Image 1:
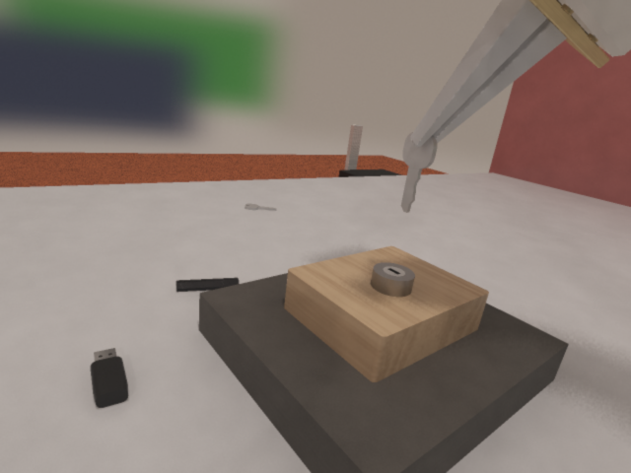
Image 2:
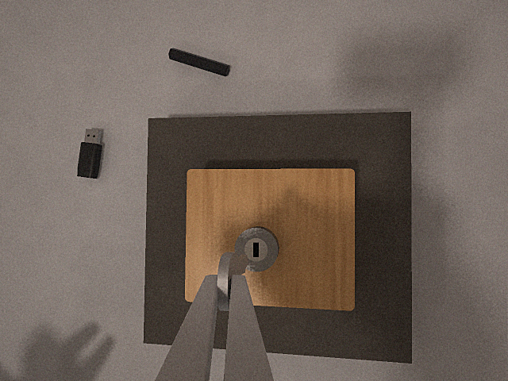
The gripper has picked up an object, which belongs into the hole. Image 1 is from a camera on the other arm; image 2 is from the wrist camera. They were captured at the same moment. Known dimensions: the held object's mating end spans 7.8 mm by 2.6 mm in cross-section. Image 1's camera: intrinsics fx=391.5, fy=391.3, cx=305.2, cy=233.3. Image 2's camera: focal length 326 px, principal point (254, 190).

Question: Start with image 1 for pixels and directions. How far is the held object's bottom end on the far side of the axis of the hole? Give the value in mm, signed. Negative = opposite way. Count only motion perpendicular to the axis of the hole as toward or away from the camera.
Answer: 0.1

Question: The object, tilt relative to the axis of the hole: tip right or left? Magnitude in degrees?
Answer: 0°

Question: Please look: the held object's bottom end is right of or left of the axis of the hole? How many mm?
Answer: 0.0 mm
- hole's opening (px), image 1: (394, 271)
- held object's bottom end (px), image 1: (406, 211)
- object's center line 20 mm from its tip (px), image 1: (413, 178)
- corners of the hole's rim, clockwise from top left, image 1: (387, 269), (390, 268), (401, 273), (397, 274)
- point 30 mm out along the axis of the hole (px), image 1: (403, 226)
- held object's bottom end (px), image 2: (245, 261)
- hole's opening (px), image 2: (256, 249)
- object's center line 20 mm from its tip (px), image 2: (237, 270)
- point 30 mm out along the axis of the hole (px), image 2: (248, 258)
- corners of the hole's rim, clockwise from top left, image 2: (253, 242), (258, 242), (258, 257), (253, 256)
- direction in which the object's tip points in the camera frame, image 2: [0.14, 0.03, 0.99]
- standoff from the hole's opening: 39.2 mm
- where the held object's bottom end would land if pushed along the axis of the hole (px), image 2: (256, 249)
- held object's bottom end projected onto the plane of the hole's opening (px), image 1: (394, 271)
